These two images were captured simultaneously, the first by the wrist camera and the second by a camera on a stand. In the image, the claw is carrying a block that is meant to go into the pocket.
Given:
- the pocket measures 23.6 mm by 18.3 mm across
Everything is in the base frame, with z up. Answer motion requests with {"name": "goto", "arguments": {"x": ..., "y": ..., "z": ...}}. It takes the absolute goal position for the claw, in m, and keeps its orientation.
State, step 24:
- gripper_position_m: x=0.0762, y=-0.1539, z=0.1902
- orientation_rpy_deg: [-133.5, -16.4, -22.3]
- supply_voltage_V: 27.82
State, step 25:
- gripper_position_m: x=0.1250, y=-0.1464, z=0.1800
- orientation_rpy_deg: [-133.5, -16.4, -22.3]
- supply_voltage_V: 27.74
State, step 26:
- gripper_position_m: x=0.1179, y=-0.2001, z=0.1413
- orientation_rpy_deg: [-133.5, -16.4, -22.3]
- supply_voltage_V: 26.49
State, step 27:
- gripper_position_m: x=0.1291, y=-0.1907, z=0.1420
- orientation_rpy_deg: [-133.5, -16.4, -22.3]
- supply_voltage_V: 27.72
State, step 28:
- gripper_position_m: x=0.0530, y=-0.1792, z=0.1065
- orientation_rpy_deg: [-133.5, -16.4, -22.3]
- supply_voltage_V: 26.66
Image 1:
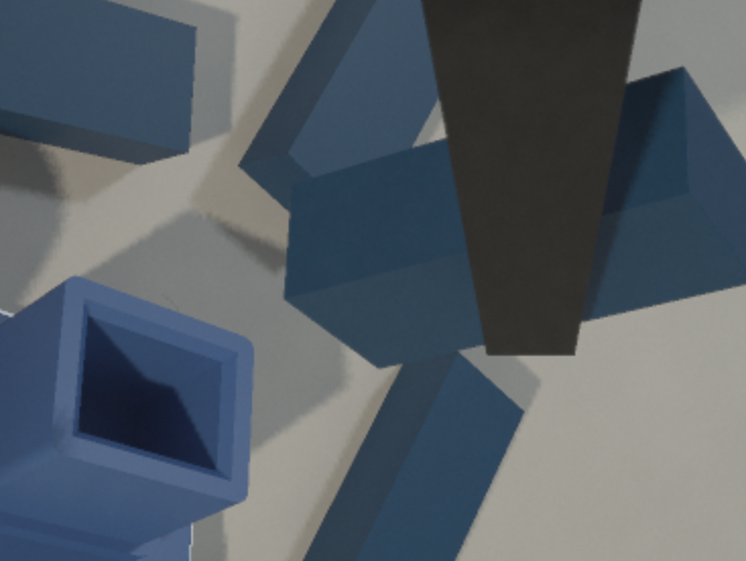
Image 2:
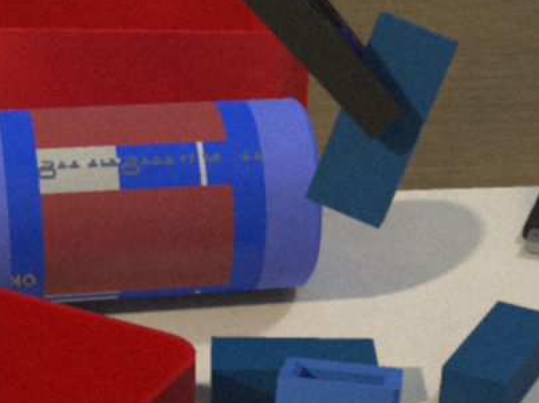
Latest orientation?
[-133.5, -16.4, -22.3]

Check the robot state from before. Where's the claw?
x=0.0530, y=-0.1792, z=0.1065

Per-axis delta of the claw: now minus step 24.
x=-0.0232, y=-0.0253, z=-0.0837
